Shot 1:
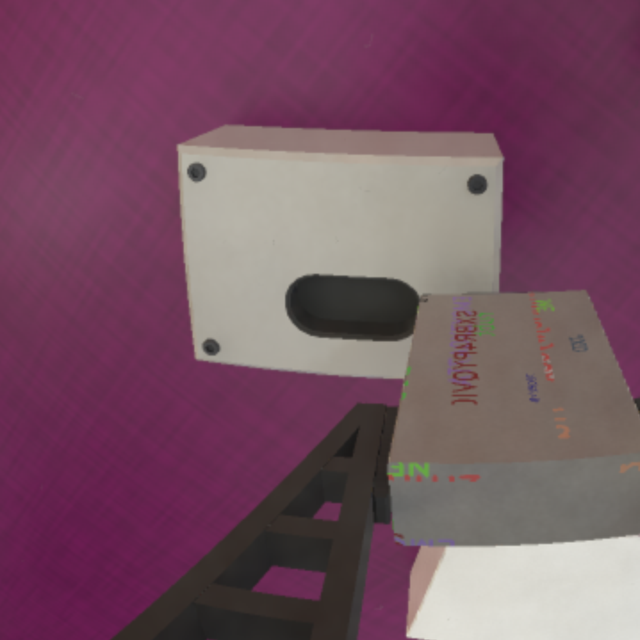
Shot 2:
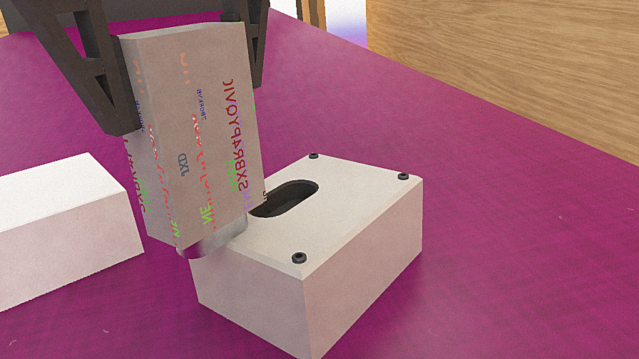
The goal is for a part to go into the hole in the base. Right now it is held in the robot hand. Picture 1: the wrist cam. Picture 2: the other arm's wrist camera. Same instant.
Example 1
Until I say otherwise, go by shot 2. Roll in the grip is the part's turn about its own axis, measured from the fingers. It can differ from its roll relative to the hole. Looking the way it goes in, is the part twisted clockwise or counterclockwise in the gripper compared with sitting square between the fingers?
It's twisted counterclockwise in the gripper.
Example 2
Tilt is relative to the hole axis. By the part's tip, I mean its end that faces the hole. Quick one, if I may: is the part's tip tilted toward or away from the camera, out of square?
Toward
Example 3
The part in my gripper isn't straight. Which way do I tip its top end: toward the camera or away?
Toward the camera.
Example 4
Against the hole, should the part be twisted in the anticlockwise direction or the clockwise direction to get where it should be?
clockwise
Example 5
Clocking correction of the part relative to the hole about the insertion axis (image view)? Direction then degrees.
CW 2 deg
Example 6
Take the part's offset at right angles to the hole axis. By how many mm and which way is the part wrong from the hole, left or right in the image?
25.3 mm left
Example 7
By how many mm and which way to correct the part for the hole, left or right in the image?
25.3 mm right
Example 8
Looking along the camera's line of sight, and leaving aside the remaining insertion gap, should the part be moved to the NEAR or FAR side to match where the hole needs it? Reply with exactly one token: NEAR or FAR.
FAR
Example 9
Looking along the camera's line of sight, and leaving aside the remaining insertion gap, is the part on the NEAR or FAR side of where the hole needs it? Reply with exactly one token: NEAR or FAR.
NEAR
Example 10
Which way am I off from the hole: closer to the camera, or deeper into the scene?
Closer to the camera.
